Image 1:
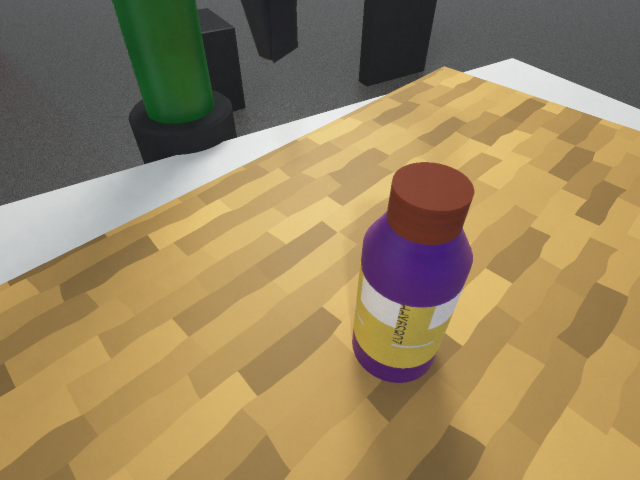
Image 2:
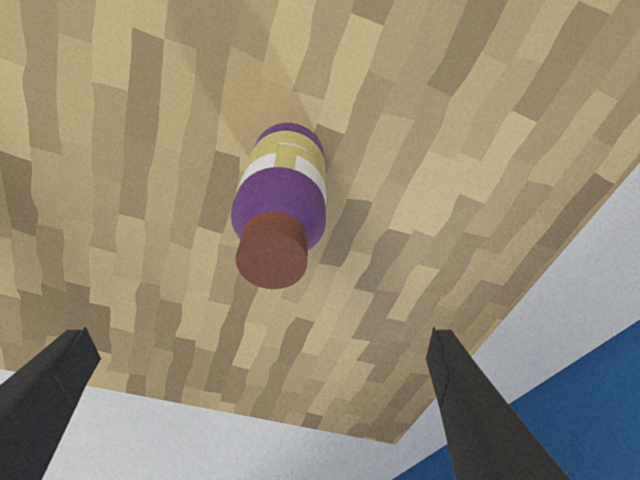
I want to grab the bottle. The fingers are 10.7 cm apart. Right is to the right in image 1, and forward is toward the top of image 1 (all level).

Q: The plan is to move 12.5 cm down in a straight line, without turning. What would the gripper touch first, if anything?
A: Nothing
